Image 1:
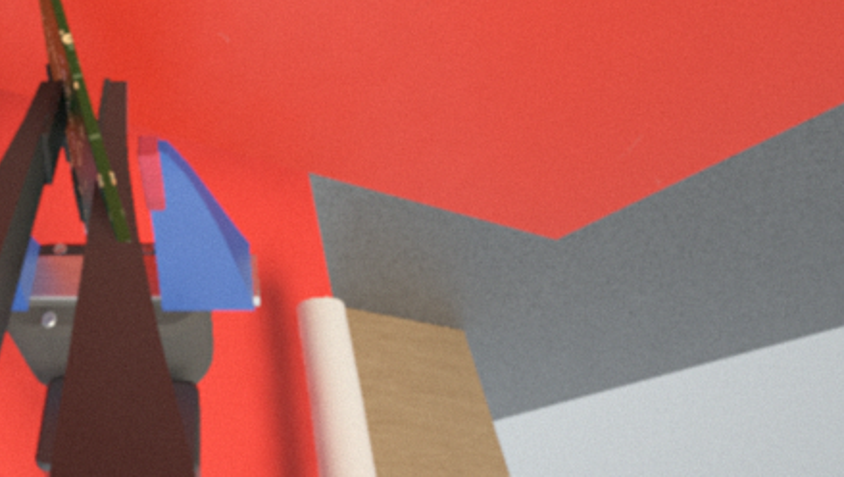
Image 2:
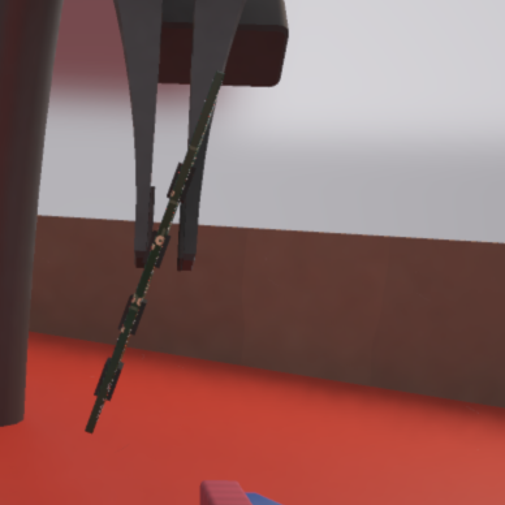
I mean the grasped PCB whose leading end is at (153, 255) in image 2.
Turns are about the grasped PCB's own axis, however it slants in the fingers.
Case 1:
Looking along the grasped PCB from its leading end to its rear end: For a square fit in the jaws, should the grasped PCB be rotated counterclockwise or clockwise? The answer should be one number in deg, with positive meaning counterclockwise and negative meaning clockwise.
17
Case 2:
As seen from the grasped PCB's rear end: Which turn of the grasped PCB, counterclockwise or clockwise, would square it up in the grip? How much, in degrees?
clockwise, 17°
